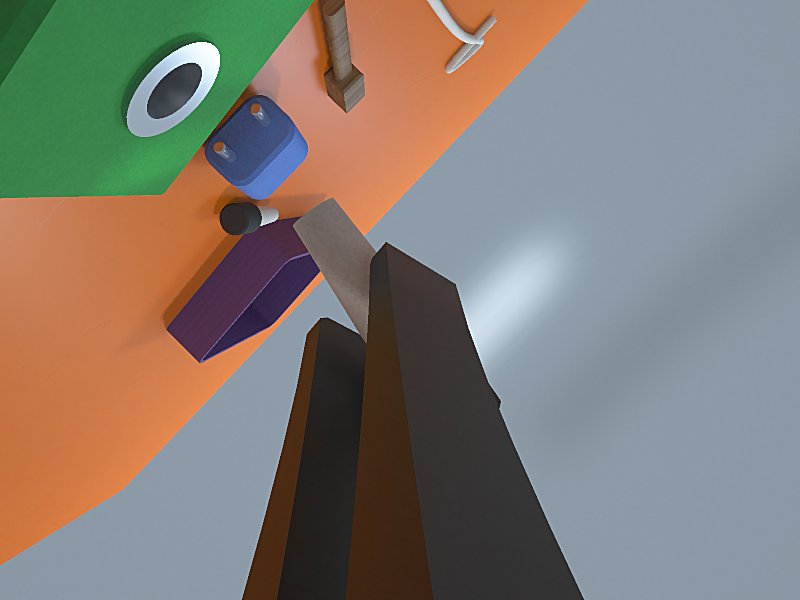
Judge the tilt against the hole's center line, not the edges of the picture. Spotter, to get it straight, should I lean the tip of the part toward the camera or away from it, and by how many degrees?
Away from the camera, 6°

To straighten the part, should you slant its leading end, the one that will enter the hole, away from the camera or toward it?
away

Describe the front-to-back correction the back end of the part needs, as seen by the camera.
Leaning toward the camera

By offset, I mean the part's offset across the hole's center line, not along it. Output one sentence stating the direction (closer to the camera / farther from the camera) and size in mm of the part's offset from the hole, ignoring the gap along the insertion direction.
The part is 2.9 mm farther from the camera.

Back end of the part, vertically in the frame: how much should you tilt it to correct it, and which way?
11°, up

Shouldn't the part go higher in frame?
No
